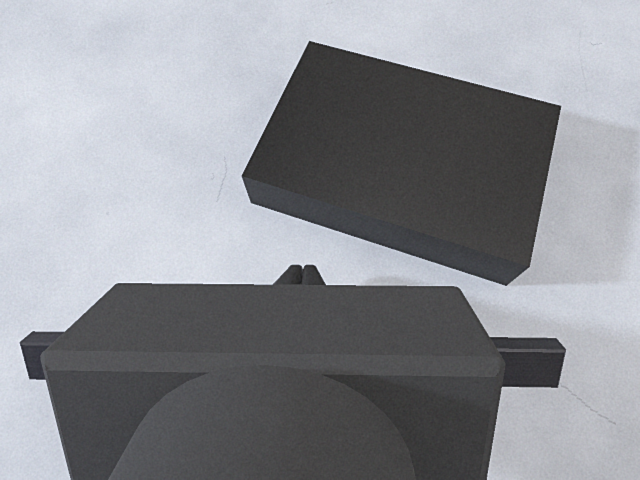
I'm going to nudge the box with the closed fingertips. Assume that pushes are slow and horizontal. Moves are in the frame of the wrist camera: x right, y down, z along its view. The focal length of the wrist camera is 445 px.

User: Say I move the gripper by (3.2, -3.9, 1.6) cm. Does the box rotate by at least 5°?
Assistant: No.

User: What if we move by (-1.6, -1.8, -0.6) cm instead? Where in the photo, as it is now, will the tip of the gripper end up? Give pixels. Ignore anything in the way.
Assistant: (257, 220)

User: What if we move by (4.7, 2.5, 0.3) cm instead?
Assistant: (432, 341)
